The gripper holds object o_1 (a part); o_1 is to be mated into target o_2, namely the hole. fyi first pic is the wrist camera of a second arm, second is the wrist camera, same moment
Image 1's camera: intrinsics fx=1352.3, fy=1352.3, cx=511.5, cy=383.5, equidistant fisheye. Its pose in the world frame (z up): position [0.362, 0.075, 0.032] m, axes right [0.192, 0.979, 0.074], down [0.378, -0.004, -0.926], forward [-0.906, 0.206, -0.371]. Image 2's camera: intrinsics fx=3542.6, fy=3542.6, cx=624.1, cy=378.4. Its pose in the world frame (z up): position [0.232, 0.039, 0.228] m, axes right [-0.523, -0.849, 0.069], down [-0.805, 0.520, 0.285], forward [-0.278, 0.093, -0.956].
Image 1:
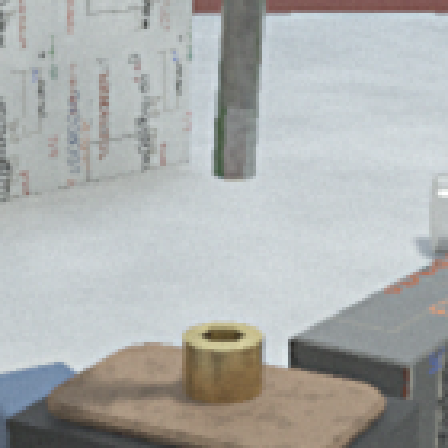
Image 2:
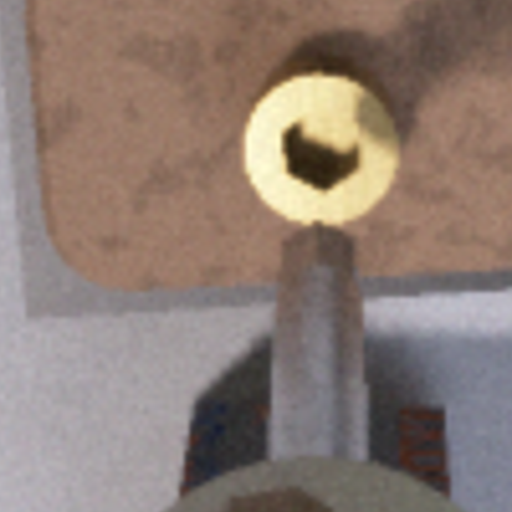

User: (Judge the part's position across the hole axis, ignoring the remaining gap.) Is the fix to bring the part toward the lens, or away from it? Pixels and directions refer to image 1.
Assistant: Toward the lens, 2.3 mm.
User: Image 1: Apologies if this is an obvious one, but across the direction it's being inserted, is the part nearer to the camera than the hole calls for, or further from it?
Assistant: further
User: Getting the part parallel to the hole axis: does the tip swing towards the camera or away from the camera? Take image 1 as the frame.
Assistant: Away
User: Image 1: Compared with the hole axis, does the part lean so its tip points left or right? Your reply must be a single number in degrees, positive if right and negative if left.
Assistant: -2
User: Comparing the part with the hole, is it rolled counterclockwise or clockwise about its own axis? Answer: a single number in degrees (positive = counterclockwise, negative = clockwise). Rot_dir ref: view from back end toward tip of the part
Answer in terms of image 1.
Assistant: 0
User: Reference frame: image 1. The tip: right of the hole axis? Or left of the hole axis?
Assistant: Right
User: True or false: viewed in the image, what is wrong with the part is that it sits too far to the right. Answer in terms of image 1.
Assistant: True
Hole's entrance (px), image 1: (223, 335)
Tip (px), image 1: (233, 178)
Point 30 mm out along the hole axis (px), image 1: (225, 123)
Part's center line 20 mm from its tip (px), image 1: (241, 32)
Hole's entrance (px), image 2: (321, 150)
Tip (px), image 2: (319, 257)
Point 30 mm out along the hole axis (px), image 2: (315, 249)
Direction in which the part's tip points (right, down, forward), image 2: [-0.08, -0.35, 0.93]
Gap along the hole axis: 21.9 mm
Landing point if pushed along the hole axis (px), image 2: (323, 184)
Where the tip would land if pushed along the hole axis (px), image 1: (232, 329)
